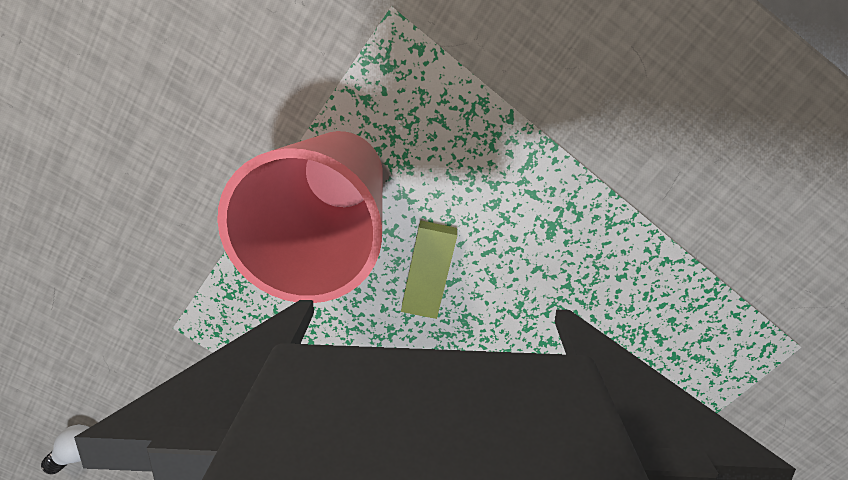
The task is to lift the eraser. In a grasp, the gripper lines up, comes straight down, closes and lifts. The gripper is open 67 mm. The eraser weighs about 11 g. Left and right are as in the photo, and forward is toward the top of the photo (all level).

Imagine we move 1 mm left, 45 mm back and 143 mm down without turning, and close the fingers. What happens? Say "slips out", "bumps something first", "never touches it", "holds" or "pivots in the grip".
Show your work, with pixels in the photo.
Open fingertips: (377, 251) and (495, 255)
Their height above the table: 4 mm
Way in: clear.
The fingers overlap it by 8 mm from their tips.
Width at the pads: 22 mm
Once gripped, the pads press on it about 10° from head-on.
Weight: about 11 g
Center of mass: (428, 270), 10 mm horizontally from the middle of where it's gripped
The pads can hold that.
Answer: holds

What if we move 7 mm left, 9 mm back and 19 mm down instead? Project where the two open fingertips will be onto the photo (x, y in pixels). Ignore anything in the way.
(308, 301) and (519, 309)

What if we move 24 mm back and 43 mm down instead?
(345, 305) and (525, 311)
